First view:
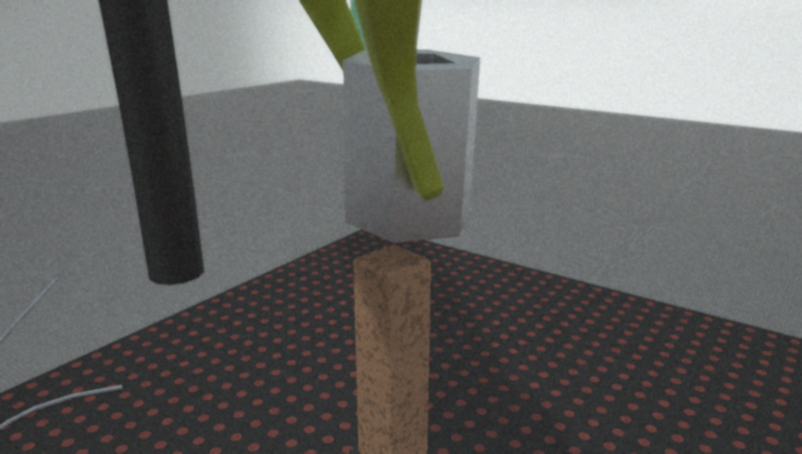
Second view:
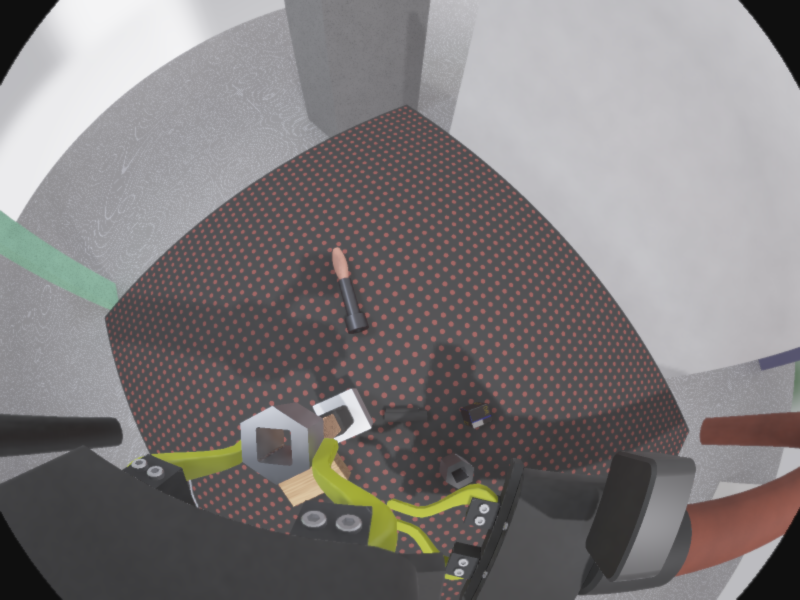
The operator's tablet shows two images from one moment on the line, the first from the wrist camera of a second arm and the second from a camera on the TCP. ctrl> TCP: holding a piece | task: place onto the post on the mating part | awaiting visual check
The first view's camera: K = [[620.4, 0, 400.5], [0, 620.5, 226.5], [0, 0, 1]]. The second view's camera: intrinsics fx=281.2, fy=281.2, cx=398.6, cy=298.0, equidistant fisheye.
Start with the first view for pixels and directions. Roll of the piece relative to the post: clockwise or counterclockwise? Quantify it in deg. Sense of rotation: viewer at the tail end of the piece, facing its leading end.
clockwise, 25°
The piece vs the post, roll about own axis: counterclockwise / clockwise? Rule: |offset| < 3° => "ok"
clockwise
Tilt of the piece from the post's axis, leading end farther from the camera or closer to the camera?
farther
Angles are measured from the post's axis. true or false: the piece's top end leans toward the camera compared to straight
true
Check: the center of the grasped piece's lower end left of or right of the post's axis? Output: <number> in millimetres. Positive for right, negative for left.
3.8
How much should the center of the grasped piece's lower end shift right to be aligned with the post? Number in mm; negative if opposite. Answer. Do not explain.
-3.8
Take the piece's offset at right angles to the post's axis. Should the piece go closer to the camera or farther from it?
Closer
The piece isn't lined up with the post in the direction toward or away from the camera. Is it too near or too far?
Too far
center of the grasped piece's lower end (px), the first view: (409, 217)
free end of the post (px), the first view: (392, 257)
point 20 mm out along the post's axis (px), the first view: (391, 169)
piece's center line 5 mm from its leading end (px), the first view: (409, 195)
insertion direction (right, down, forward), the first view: [0.00, 0.94, 0.35]
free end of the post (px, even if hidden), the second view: (307, 439)
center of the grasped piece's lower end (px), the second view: (297, 432)
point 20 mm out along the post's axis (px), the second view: (295, 447)
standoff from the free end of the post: 8.1 mm
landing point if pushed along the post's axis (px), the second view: (302, 430)
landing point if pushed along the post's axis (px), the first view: (408, 250)
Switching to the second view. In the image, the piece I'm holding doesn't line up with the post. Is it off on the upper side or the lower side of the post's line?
upper
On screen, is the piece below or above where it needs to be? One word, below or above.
above
